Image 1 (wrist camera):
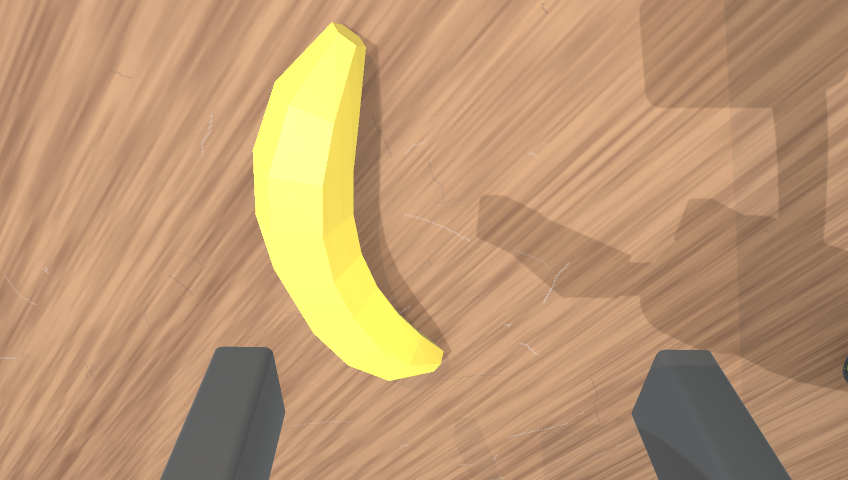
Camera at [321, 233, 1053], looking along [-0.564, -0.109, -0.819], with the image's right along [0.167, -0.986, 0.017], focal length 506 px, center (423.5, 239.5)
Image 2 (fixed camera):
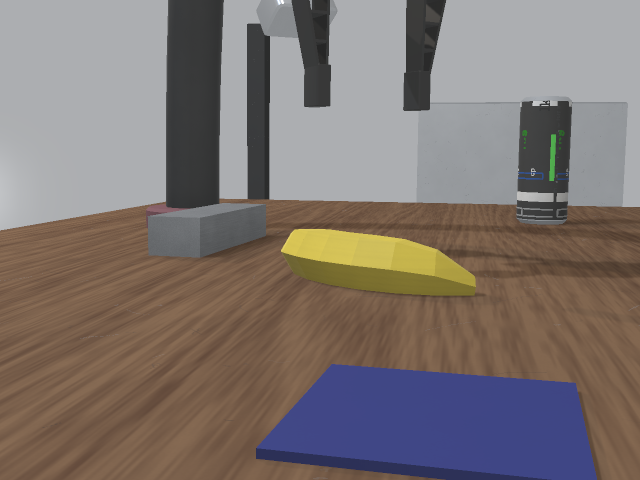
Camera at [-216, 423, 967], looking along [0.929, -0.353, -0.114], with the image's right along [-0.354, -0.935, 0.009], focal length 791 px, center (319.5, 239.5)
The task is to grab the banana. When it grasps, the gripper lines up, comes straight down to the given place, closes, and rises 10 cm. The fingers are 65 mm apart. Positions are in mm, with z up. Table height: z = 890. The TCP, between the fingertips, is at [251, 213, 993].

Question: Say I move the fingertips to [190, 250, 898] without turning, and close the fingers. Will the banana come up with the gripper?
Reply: Yes.
